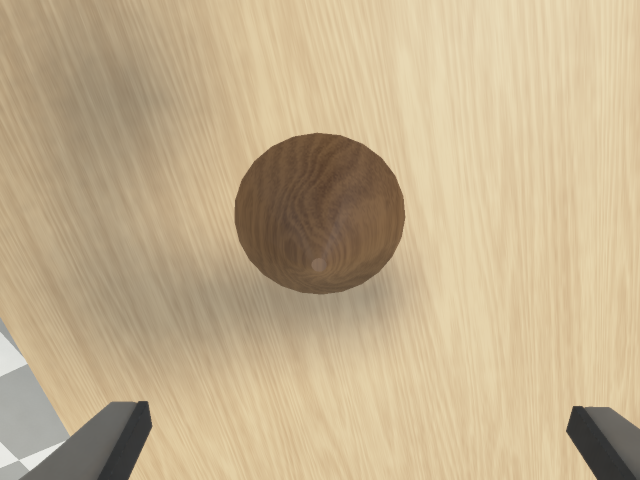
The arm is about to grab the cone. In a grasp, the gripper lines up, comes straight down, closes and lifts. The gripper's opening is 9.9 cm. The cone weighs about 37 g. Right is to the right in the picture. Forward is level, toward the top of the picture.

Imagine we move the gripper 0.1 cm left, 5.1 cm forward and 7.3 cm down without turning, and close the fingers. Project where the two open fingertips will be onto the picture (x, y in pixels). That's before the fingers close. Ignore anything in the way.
(202, 140) and (489, 143)

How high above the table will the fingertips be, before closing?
2.1 cm

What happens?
The fingers miss it, and close on air.

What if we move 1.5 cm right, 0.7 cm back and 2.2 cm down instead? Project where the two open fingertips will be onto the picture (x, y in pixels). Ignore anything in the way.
(233, 374) and (576, 378)

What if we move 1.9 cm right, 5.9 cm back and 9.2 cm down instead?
(277, 367) and (484, 369)

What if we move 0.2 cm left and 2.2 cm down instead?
(171, 354) and (520, 358)

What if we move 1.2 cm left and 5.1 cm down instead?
(169, 302) and (458, 305)

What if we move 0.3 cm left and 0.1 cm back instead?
(139, 415) and (555, 420)

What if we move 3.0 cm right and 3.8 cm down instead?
(288, 323) and (602, 327)
